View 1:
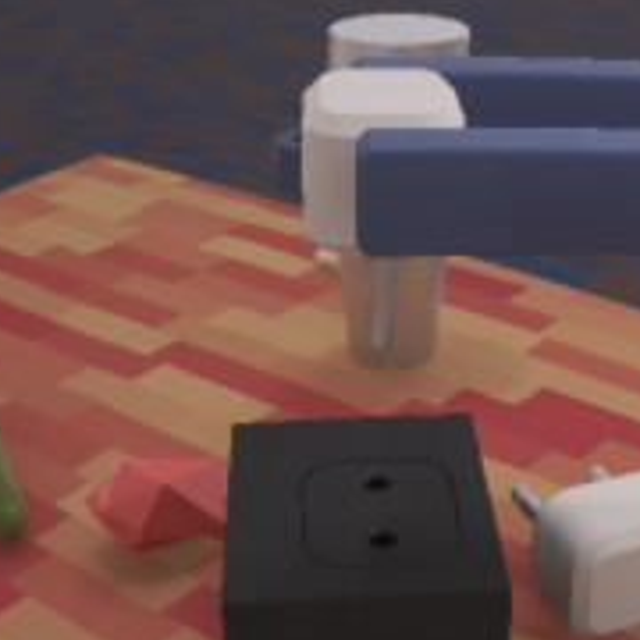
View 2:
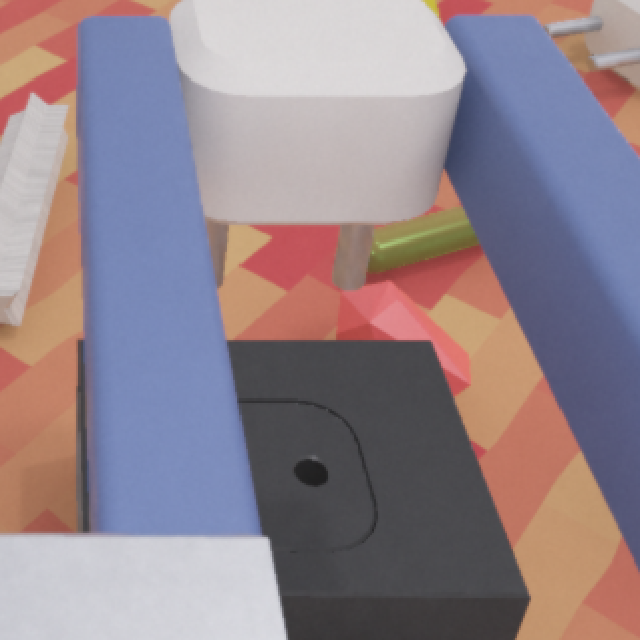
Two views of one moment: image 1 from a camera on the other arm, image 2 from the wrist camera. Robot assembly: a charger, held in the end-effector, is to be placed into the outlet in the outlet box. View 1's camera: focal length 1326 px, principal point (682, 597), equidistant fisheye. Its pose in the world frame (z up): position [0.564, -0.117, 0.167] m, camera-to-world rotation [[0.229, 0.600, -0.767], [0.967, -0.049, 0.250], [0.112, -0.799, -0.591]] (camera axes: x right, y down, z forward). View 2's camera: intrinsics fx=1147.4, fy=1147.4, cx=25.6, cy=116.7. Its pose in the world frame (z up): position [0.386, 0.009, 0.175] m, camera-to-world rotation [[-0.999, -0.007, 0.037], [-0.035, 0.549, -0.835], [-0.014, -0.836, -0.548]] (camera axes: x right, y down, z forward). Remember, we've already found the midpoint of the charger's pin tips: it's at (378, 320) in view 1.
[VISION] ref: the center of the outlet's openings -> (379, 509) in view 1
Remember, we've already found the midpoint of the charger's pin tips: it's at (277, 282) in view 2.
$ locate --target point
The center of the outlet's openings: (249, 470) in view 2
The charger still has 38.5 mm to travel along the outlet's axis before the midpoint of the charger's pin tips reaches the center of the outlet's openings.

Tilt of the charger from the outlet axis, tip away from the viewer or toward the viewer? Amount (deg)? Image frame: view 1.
0.0°
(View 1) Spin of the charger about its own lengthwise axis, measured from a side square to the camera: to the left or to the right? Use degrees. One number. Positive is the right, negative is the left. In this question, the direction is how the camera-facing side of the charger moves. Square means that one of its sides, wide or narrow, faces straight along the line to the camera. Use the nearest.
2.8
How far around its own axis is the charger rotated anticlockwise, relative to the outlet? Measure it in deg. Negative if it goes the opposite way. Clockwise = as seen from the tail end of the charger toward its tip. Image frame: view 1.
0.0
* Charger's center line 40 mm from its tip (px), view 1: (382, 94)
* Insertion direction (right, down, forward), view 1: [-0.11, 0.80, 0.59]
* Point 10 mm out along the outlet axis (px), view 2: (256, 425)
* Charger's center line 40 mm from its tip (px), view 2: (313, 24)
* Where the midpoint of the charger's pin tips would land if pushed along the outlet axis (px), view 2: (251, 470)
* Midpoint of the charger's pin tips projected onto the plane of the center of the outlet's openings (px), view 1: (380, 509)
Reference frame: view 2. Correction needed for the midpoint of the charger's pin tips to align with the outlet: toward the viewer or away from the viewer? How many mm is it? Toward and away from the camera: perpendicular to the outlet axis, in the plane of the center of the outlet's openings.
0 mm
